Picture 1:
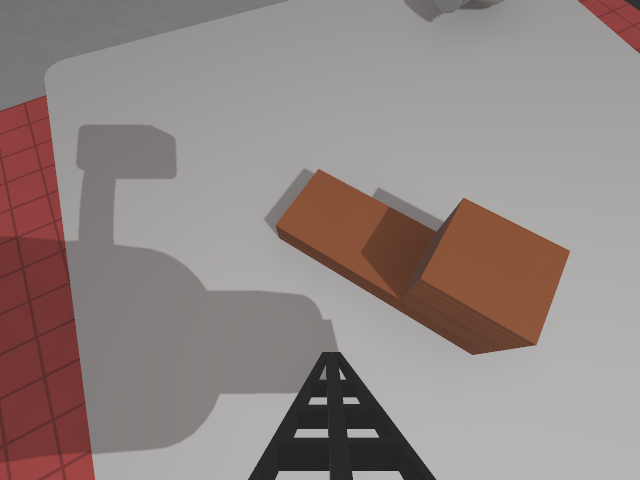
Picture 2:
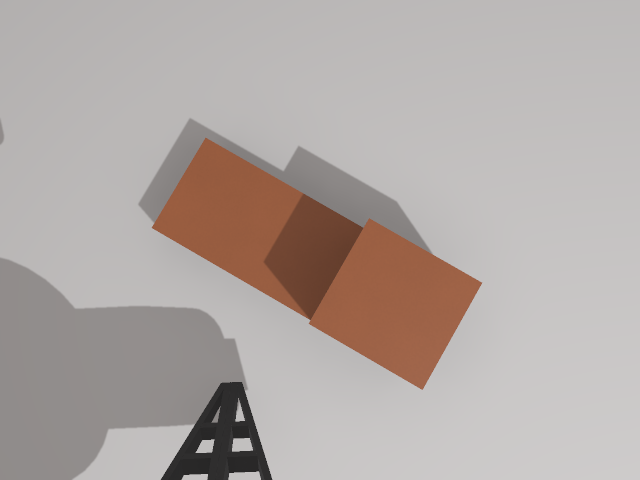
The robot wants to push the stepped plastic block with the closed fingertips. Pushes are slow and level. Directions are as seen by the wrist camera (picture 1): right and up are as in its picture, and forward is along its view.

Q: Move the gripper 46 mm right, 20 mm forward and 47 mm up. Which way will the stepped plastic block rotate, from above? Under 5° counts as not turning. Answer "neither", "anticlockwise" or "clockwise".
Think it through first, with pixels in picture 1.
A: The push goes from (331, 355) to (414, 255).
In picture 1, it goes mostly up.
The center of mass is at (423, 264). Projected to the push's height, it's at (417, 270).
The push's line passes left of the center of mass.
Pushing up, left of the center of mass, turns it clockwise.
Answer: clockwise
